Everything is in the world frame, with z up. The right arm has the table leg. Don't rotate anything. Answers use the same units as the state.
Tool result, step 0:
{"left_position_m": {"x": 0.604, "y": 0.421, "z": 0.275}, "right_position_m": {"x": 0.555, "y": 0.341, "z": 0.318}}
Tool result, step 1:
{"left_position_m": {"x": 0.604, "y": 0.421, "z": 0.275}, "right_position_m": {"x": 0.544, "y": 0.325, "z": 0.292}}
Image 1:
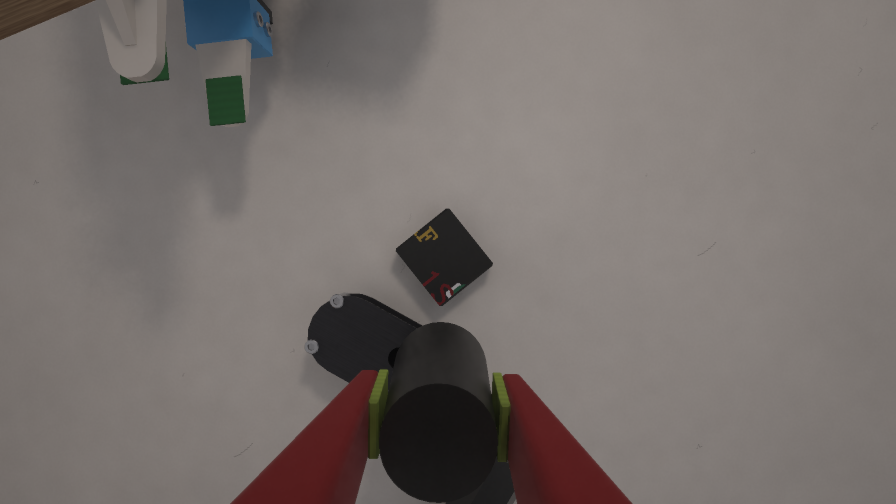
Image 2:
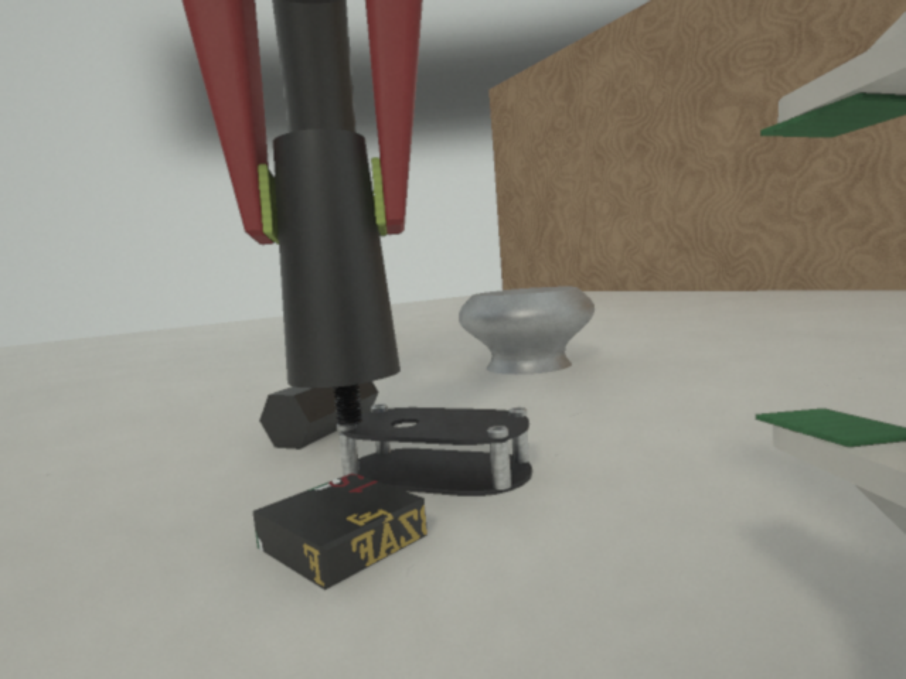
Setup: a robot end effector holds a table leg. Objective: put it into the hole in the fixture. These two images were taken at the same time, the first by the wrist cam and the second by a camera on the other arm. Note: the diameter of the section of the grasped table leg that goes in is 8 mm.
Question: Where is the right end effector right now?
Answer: {"x": 0.544, "y": 0.325, "z": 0.292}

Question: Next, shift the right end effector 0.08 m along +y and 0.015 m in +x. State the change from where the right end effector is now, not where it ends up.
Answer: {"x": 0.015, "y": 0.080, "z": 0.000}
